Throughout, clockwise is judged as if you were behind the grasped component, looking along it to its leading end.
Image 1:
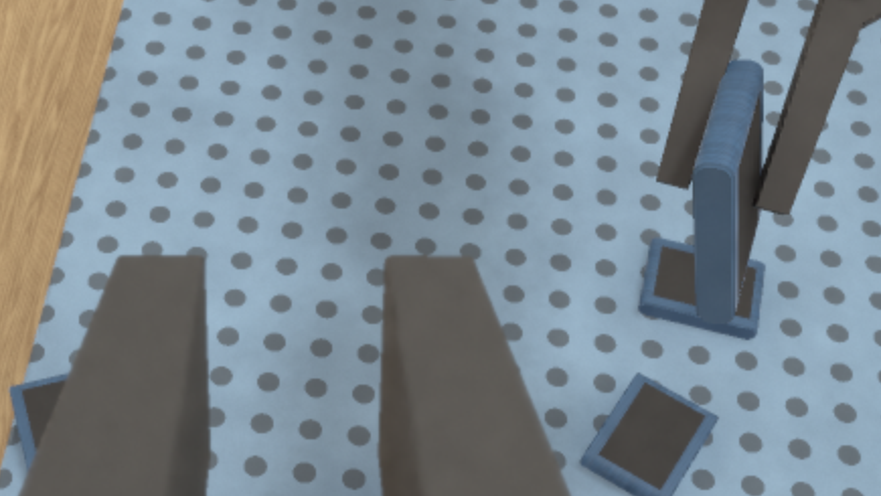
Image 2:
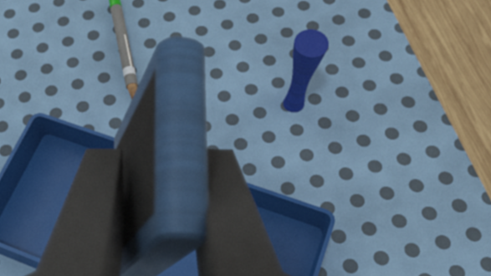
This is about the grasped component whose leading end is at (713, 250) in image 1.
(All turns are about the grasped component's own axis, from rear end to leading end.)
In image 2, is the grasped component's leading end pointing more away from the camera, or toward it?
away
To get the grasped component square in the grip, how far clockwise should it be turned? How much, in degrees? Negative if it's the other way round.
-15
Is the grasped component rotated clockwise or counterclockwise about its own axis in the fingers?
clockwise
